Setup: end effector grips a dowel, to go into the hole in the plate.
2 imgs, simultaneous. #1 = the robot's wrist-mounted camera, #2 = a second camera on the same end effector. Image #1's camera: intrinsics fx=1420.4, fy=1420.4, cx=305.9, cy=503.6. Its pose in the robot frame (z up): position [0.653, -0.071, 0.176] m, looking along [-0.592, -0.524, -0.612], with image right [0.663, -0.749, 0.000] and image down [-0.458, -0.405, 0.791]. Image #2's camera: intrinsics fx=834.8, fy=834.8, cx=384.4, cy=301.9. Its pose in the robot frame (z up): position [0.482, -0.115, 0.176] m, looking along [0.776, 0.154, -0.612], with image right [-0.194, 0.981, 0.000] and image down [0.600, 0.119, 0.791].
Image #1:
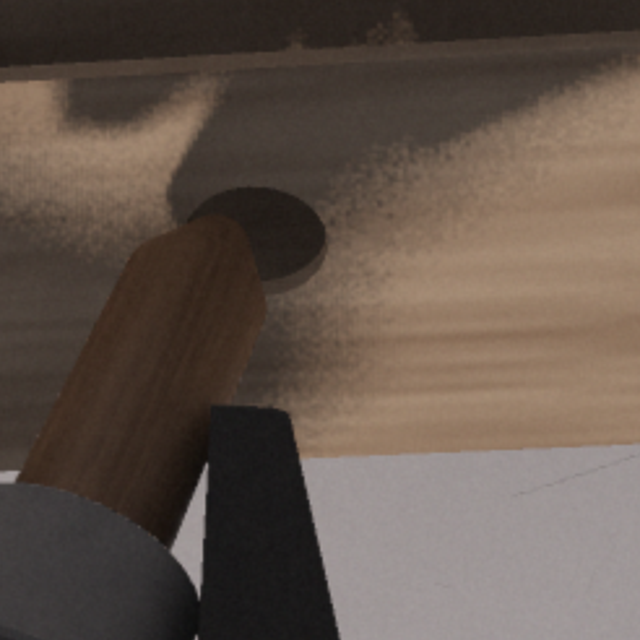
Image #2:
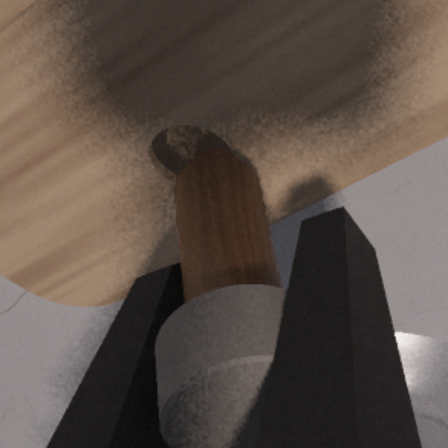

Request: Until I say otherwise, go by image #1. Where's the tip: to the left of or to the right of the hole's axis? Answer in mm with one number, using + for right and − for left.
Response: -3.2
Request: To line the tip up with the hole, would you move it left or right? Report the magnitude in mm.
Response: Right, 3.2 mm
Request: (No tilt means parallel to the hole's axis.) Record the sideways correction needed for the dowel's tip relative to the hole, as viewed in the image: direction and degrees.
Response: Left, 15°
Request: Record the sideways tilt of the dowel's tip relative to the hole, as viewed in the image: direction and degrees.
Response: Right, 15°
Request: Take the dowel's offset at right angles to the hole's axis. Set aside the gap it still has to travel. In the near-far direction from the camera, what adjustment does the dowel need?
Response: Move it farther from the camera.
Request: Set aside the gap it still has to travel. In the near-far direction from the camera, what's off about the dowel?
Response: It's too near the camera.
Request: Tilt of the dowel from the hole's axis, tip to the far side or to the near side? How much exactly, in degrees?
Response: 0°
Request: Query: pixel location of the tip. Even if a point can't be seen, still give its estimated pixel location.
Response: (221,237)
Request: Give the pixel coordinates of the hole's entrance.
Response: (255,243)
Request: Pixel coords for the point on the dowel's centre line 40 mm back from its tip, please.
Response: (69,568)
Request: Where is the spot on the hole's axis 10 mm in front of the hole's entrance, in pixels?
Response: (252,318)
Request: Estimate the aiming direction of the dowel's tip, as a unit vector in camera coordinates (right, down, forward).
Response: [0.25, -0.75, 0.61]
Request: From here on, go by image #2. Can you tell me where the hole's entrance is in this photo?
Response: (192,158)
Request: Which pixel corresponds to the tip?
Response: (212,160)
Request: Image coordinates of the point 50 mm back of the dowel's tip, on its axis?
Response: (250,399)
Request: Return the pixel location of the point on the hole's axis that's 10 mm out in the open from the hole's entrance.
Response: (183,202)
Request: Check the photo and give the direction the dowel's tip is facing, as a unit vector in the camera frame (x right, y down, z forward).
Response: [-0.23, -0.70, 0.68]
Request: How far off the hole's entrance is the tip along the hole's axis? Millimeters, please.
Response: 0.8 mm
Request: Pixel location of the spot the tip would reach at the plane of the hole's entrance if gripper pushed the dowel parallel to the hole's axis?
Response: (213,157)
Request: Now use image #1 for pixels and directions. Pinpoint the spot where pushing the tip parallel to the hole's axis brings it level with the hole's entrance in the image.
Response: (221,231)
